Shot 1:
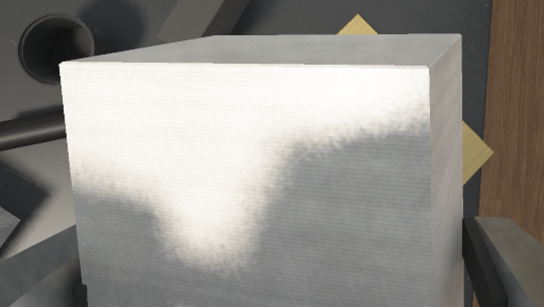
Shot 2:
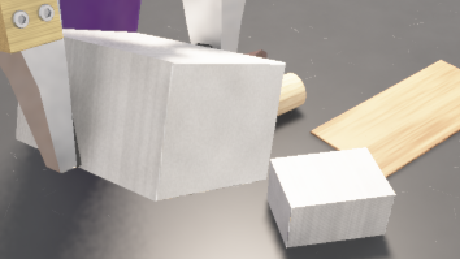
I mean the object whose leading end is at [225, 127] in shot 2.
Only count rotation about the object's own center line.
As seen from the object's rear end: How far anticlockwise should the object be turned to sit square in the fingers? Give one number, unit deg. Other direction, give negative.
-16
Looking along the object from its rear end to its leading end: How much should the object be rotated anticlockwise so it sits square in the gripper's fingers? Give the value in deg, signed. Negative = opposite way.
-16
